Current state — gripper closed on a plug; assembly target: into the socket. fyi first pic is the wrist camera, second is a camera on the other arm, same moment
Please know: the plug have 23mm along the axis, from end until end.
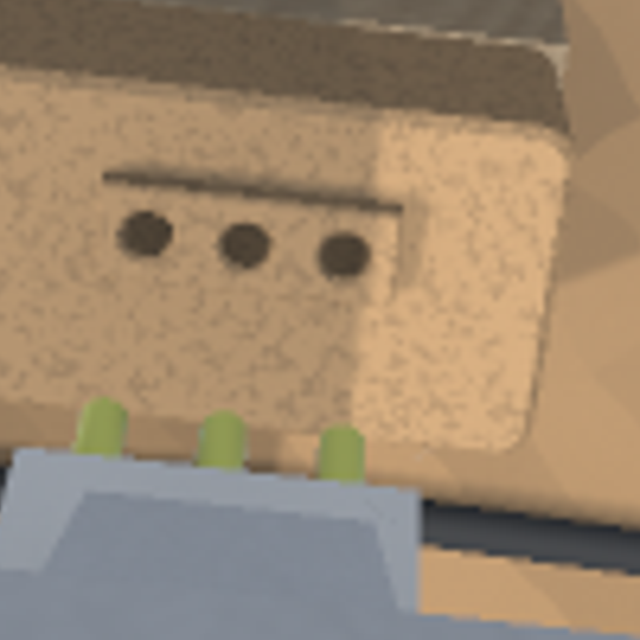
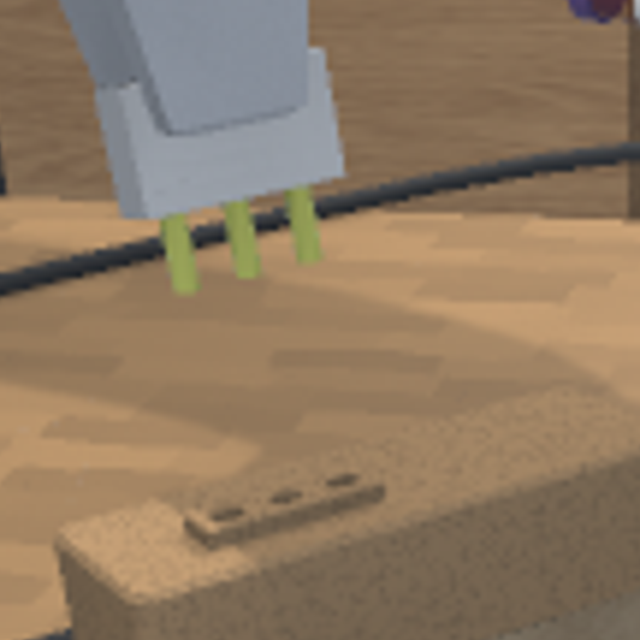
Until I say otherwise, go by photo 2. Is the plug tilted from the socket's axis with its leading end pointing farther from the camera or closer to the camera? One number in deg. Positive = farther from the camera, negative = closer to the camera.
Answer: -7
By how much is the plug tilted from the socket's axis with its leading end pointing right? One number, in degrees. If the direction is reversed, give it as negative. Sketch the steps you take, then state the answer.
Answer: Leading end at (249, 276)
10 mm back along its center line: (232, 189)
If it were straight, that would be at (237, 190)
The difference has a component of 4.6 px left
At about 8.64 px/mm, that's 4.6 / 8.64 = 0.5 mm
Its back end leans asin(0.5 / 10) = 3° that way, so its leading end points right
Answer: +3
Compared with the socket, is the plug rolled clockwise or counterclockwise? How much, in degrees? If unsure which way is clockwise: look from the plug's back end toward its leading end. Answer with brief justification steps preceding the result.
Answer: Across its leading end, its midline runs from (176, 294) to (321, 259)
Matched to the socket, that would run from (176, 294) to (320, 259)
So it's rolled about 0°
Answer: 0°
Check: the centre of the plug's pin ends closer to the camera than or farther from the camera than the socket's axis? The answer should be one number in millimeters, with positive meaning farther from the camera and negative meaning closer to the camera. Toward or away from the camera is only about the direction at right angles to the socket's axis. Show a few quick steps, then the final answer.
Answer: Photo 2: leading end at (249, 276), socket at (283, 496)
Photo 1: leading end at (224, 429), socket at (246, 247)
Let g be the gap along the axis, d the offset away from photo 2's camera, and s the offset to the right in photo 2
s ≈ -0.2 mm
In photo 2 it looks 25.9 mm out along the axis: 0.94 g + 0.34 d = 25.9
In photo 1 it looks 12.2 mm out along the axis: 0.45 g + 0.84 d - 0.32 s = 12.2
Solving: g = 27.7 mm, d = -0.4 mm
Answer: -0.4
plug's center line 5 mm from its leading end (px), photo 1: (217, 478)
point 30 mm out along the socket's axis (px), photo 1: (217, 449)
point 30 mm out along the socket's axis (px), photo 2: (248, 255)
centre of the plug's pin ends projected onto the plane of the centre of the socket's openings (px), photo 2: (282, 497)
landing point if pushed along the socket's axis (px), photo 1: (250, 246)
